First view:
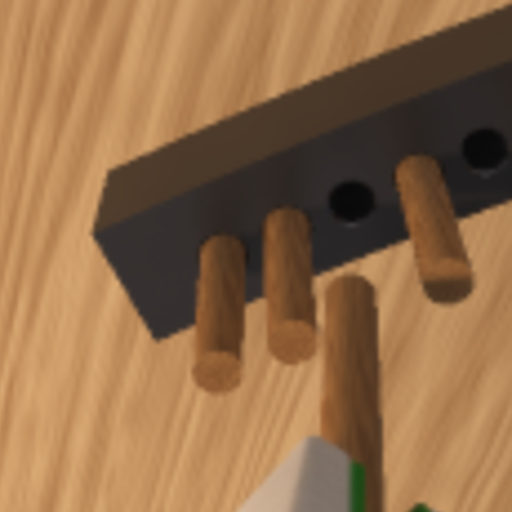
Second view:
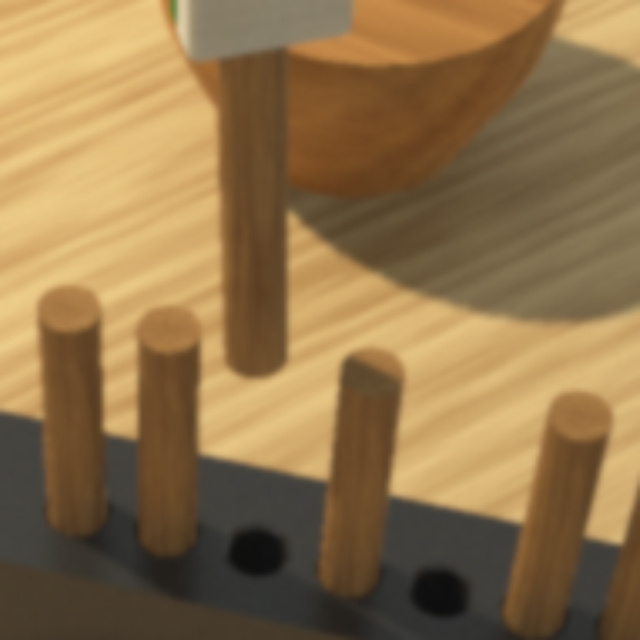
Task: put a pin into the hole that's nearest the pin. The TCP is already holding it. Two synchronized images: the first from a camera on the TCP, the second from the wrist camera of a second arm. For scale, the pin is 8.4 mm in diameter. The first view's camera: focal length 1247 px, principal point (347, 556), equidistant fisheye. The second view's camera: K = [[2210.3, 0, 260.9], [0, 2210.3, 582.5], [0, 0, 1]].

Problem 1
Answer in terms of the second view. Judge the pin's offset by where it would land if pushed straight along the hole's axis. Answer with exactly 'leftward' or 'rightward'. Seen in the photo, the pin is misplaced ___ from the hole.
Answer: leftward

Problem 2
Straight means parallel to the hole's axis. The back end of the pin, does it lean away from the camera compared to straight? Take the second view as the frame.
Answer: Yes

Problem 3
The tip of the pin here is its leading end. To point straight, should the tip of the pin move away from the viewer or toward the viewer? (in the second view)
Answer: away

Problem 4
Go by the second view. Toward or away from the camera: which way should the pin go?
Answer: Toward the camera

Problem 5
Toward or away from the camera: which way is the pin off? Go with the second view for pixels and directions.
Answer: Away from the camera

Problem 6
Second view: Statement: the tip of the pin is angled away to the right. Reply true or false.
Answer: true

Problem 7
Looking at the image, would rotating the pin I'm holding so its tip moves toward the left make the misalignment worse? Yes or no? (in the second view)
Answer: No

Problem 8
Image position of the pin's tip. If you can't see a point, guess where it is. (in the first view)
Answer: (350, 296)

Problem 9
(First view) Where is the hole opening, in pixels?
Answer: (352, 203)

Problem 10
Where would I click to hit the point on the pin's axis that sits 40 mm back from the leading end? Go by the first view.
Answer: (351, 438)

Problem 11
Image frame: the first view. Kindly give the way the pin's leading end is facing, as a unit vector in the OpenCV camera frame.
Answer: [0.00, -0.65, 0.76]

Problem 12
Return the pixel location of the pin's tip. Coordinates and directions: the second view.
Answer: (256, 356)

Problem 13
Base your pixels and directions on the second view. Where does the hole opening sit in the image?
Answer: (258, 550)

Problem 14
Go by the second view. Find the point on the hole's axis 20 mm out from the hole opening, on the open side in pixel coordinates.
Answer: (263, 460)

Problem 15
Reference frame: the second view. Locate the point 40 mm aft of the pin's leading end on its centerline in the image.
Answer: (252, 111)

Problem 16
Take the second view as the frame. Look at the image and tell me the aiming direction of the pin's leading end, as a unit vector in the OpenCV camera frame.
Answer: [0.01, 0.63, 0.78]

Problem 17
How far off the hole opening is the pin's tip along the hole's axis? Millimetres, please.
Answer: 38.2 mm

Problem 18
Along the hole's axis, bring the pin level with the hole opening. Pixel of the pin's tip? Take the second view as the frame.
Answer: (246, 536)

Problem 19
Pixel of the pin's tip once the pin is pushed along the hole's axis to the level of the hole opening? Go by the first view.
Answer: (337, 198)

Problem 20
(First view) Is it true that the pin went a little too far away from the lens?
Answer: No

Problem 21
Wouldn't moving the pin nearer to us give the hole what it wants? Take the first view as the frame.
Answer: No

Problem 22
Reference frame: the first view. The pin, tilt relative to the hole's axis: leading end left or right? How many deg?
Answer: right, 4°

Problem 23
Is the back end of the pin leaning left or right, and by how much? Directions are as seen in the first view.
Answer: Left, 4°
